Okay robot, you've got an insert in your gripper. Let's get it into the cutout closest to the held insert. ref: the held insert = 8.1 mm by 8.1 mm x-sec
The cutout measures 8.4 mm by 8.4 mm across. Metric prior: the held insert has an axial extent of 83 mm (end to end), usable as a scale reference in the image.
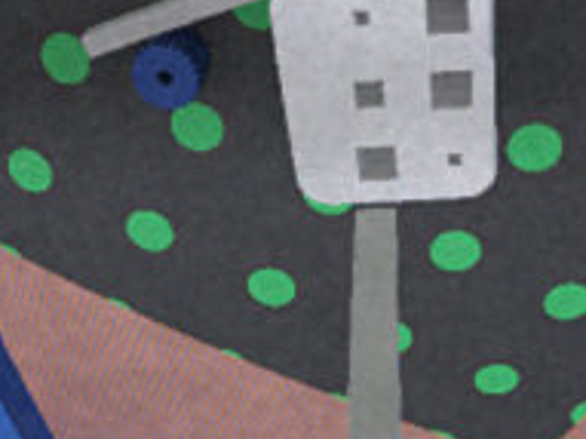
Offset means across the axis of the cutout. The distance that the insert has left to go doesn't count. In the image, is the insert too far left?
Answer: No
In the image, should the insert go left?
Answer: Yes
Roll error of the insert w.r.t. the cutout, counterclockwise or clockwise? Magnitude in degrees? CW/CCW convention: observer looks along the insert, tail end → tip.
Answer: Can't tell exactly from this view: probably between 24° clockwise and 4° counterclockwise. I'd look again from closer, or from another side.
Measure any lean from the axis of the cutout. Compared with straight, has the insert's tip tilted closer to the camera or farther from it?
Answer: Closer to the camera.
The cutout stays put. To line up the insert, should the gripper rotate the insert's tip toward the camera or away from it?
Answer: Rotate the tip 3° away from the camera.
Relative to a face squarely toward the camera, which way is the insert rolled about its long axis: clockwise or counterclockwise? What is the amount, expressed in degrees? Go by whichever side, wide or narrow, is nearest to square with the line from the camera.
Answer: Can't tell exactly from this view: somewhere between 9° clockwise and 19° counterclockwise. I'd look again from closer, or from another side.
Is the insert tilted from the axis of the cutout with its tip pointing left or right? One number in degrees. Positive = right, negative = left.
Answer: -2
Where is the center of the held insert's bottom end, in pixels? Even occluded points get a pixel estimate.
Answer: (376, 224)
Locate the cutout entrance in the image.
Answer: (369, 94)
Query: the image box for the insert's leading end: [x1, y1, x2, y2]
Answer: [356, 208, 396, 239]
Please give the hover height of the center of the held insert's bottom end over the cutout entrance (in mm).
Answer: 59.8
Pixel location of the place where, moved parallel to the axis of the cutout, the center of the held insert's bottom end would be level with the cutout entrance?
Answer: (389, 93)
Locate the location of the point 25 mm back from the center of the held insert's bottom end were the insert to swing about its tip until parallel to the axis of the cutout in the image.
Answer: (370, 304)
